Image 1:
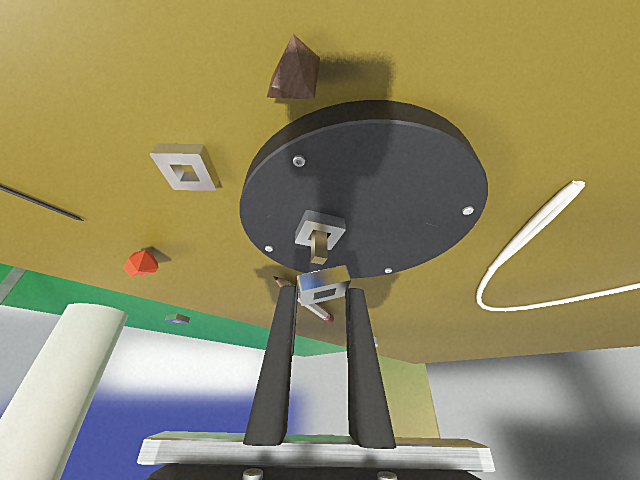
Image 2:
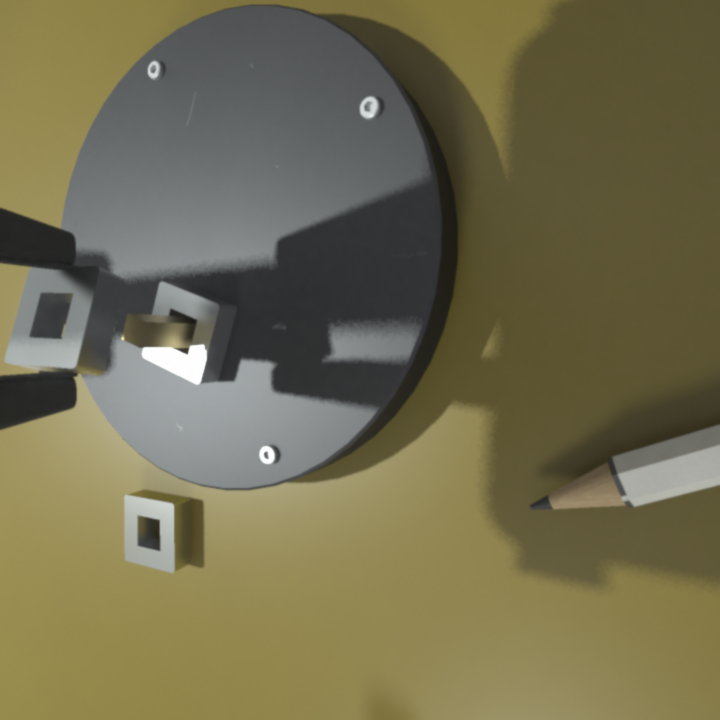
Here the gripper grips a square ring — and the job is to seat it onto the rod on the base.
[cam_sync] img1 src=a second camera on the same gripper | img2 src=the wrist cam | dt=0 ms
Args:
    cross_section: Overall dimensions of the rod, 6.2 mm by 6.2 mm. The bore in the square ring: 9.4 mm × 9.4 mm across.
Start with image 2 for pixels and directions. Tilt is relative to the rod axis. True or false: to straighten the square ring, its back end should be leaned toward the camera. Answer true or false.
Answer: false
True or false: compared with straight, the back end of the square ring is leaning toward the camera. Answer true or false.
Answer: true
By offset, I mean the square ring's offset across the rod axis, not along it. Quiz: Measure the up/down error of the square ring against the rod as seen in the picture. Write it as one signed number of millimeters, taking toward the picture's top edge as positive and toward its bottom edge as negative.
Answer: +1 mm
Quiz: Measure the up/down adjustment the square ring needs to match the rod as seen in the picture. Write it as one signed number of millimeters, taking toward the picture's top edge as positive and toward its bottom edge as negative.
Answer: -1 mm
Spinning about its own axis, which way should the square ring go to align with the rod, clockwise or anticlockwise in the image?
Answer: It should go clockwise.
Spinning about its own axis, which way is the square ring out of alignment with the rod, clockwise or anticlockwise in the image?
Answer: It's out anticlockwise.
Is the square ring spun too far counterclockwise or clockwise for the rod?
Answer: Counterclockwise
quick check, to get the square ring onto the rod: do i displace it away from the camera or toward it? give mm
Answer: toward the camera, 3 mm
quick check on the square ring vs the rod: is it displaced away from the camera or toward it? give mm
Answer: away from the camera, 3 mm
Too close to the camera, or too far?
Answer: Too far.
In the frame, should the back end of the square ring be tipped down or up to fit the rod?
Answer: down
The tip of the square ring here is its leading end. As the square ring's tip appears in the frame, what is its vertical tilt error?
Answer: Tip tilted down
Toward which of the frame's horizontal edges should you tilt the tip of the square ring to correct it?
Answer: Toward the top edge
